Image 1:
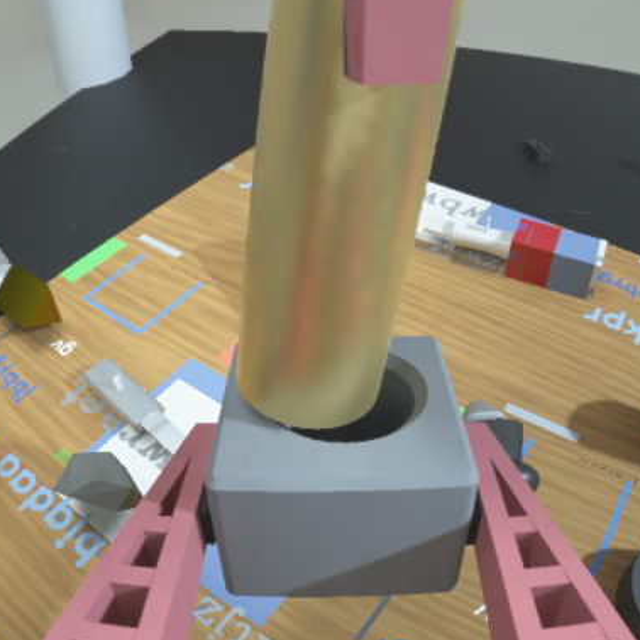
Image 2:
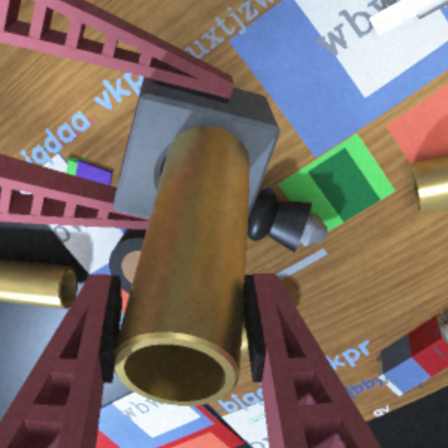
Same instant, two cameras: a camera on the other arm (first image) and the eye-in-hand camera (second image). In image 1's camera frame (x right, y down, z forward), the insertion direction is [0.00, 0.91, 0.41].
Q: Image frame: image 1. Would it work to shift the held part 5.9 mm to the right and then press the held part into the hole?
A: Not yet. Swing the held part's tail end 8° to the left and 5° further from the camera, pivoting on its tip. Then make that move, and guide it straight in.
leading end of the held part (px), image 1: (307, 378)
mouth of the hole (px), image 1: (344, 388)
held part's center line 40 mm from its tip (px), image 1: (344, 145)
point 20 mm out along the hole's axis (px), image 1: (344, 280)
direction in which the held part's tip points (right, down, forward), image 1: [-0.14, 0.86, 0.48]
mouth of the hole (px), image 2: (201, 176)
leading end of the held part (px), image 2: (207, 162)
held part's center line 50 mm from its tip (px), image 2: (187, 293)
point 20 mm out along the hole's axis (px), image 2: (204, 213)
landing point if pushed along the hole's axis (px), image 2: (207, 159)
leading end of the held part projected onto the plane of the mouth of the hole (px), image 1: (308, 389)
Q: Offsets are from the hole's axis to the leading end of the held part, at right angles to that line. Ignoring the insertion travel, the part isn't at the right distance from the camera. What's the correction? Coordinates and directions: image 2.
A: Move it farther from the camera.
